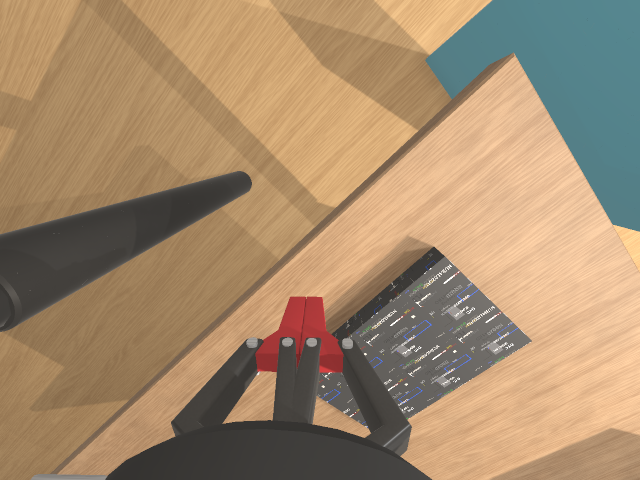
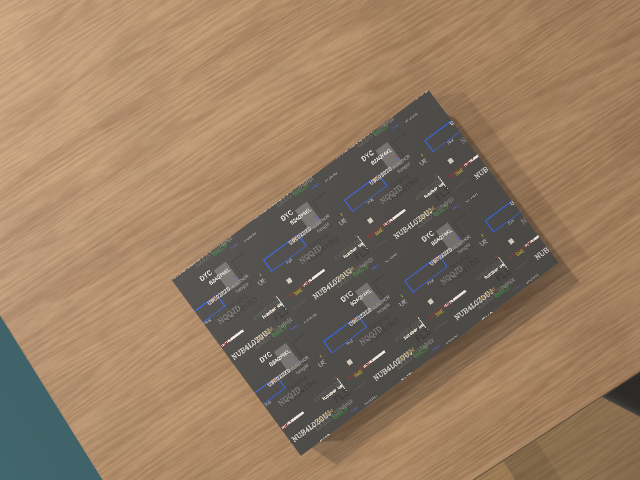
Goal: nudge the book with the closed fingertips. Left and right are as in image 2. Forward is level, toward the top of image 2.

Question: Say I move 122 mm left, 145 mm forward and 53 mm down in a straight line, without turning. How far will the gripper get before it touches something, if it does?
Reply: All the way
